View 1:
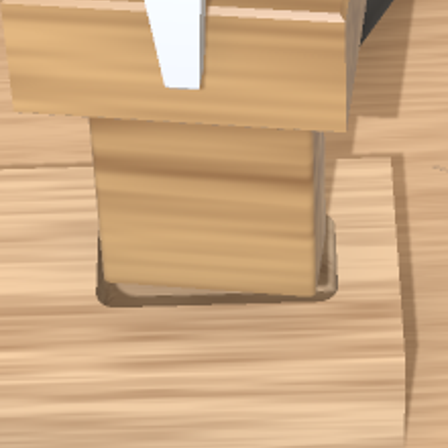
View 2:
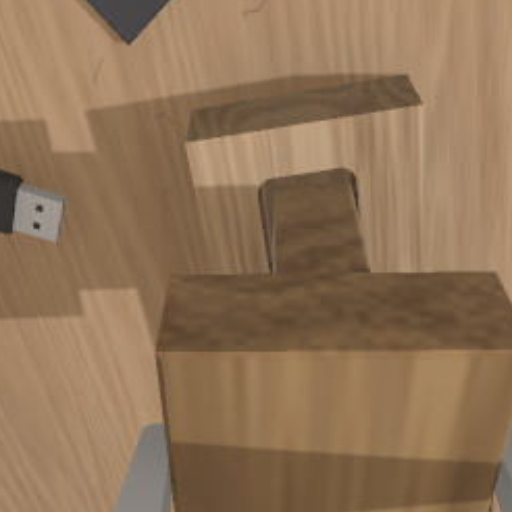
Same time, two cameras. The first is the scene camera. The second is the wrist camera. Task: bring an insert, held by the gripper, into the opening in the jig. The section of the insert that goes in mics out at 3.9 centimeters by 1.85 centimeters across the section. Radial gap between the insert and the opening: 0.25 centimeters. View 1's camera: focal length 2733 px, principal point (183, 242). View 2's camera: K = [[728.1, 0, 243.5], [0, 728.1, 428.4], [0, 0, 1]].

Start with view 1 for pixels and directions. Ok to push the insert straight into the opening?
No. Roll the insert 8.0° counterclockwise, as seen from its back end. Then slide it straight in.
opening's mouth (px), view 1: (216, 259)
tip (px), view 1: (215, 254)
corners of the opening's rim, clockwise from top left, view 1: (99, 218), (334, 211), (338, 301), (95, 308)
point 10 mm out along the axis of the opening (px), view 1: (214, 219)
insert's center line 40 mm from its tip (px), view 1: (206, 89)
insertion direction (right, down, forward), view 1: [0.05, 0.72, 0.70]
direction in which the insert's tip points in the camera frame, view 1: [0.05, 0.72, 0.70]
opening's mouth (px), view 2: (314, 258)
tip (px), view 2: (309, 260)
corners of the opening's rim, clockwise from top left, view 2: (255, 180), (355, 165), (366, 326), (279, 337)
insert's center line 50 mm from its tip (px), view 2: (321, 379)
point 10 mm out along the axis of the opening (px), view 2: (316, 278)
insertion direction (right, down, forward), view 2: [0.02, -0.65, 0.76]
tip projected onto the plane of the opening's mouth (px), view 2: (309, 259)
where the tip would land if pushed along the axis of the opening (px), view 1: (215, 254)

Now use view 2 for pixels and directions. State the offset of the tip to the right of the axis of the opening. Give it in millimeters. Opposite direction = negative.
-1.2
